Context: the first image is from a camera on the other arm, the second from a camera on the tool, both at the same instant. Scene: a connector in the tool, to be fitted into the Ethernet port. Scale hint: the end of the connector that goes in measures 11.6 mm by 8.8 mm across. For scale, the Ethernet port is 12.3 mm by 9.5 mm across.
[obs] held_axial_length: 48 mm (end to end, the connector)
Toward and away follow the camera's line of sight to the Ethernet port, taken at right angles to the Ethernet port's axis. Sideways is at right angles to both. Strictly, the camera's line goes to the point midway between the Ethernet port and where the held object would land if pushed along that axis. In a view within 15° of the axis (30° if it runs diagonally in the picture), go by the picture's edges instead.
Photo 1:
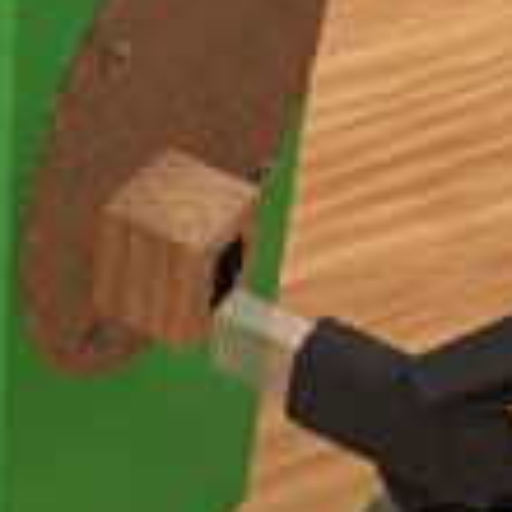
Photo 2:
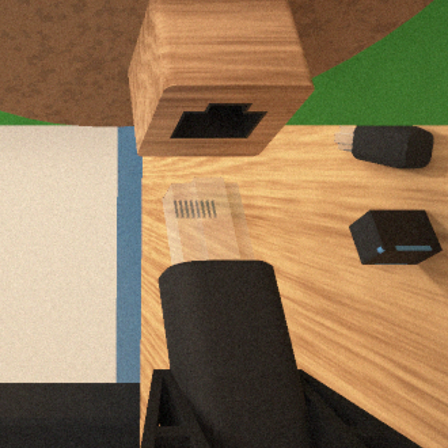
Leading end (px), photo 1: x=222, y=325
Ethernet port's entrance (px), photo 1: x=225, y=272
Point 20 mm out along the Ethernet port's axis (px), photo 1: x=331, y=322
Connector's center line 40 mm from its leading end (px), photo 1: x=452, y=439
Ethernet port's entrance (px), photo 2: x=216, y=125
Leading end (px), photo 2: x=198, y=190
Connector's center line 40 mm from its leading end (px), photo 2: x=244, y=436
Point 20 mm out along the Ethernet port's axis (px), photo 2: x=239, y=239
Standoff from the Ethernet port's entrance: 6.4 mm
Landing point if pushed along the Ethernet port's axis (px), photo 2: x=193, y=159
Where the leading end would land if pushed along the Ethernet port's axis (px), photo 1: x=188, y=309

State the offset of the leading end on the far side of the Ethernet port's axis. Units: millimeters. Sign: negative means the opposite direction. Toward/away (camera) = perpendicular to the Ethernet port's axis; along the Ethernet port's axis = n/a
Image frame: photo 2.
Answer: 10.7

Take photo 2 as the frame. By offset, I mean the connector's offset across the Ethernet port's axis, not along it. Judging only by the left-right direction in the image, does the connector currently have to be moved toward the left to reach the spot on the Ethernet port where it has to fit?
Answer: No

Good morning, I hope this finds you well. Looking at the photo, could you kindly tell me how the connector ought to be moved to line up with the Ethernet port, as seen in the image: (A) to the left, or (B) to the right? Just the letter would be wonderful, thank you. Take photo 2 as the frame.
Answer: B

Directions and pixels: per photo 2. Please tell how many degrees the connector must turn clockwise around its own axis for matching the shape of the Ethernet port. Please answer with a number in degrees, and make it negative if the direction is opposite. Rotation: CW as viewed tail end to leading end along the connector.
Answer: 0

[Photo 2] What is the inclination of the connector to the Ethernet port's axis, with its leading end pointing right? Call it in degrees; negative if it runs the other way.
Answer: -1
